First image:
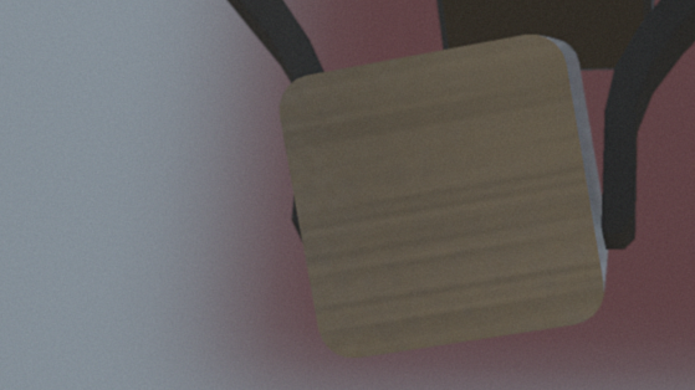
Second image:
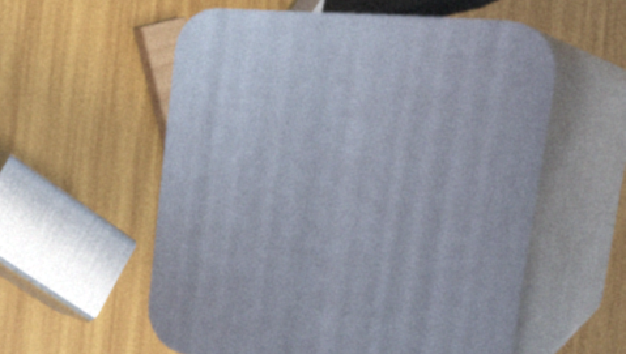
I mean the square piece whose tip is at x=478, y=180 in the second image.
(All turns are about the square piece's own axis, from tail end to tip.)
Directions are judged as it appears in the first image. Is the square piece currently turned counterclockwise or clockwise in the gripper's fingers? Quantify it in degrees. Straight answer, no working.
counterclockwise, 9°
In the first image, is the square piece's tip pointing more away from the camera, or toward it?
toward
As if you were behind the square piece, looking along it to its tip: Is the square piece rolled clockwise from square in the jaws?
yes
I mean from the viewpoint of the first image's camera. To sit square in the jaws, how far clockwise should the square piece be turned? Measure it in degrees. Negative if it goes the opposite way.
9
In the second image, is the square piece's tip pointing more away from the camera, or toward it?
away
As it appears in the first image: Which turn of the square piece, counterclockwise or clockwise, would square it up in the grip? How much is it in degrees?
clockwise, 9°
